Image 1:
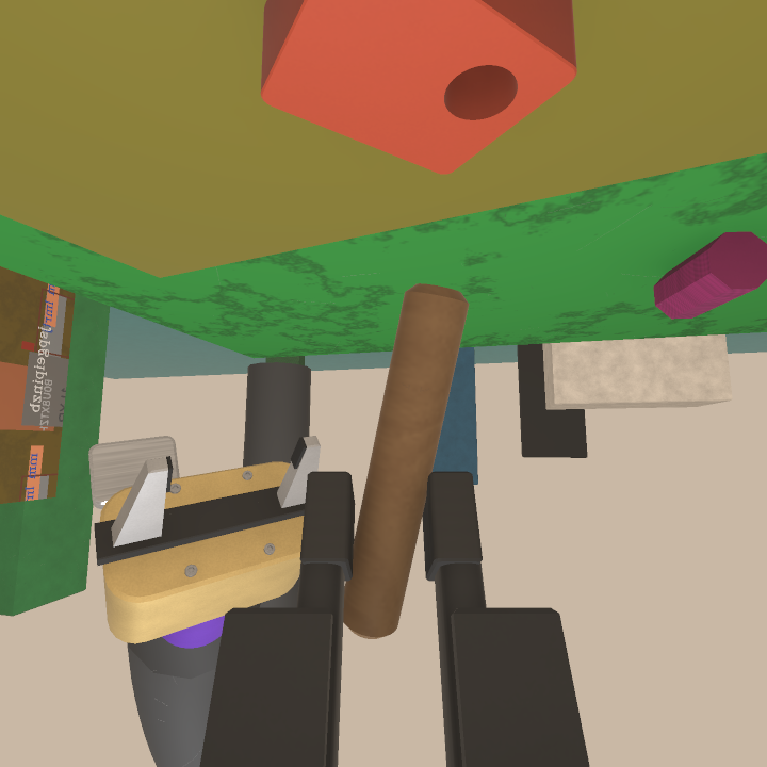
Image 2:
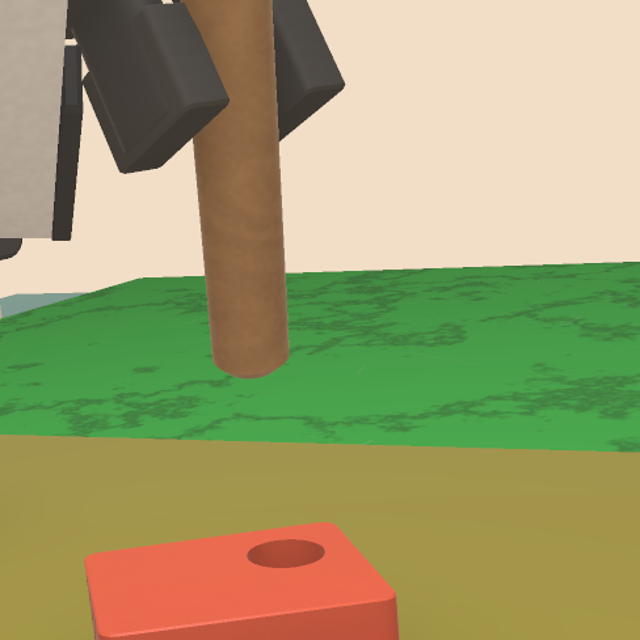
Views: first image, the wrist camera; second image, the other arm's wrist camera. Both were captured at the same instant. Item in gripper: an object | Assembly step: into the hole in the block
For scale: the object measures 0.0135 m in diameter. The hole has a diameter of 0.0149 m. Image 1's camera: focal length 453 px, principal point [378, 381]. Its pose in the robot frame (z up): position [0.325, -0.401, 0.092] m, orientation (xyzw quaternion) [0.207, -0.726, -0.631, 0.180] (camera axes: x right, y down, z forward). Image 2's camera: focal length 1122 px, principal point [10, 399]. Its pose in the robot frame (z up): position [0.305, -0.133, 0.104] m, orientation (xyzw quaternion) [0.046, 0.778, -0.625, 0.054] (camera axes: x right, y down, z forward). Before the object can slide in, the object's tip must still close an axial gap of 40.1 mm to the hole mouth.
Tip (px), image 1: [438, 288]
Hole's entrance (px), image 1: [480, 94]
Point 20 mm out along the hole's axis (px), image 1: [483, 184]
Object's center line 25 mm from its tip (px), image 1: [413, 405]
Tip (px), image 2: [251, 365]
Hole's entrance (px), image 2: [285, 553]
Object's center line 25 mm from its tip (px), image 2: [242, 237]
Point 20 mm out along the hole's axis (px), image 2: [276, 455]
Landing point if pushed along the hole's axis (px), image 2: [271, 573]
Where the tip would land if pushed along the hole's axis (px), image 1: [435, 112]
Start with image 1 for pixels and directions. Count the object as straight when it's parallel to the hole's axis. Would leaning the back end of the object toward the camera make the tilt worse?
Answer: No
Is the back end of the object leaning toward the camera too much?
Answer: No
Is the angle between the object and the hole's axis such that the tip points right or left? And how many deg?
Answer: 14° right
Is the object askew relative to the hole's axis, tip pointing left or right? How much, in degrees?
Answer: 14° right
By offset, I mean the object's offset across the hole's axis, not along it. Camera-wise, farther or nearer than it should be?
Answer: Farther
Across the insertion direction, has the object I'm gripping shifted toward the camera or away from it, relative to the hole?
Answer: It has shifted away from the camera.
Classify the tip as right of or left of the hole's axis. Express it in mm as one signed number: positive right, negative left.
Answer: -9.5
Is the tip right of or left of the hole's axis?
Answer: Left
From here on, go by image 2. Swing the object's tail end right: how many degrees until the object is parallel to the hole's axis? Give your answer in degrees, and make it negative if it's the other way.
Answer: -2
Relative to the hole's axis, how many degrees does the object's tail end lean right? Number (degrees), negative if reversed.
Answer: 2
